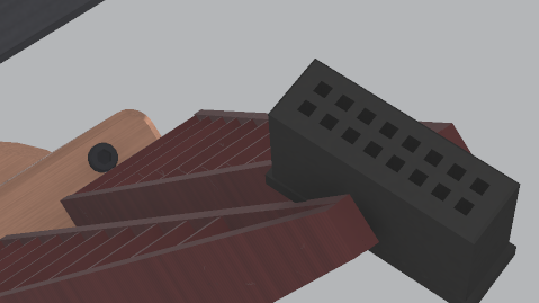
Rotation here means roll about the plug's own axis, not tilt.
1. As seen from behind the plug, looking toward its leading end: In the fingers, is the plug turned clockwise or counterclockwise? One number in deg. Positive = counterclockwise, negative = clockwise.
-13

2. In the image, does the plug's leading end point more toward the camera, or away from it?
Toward
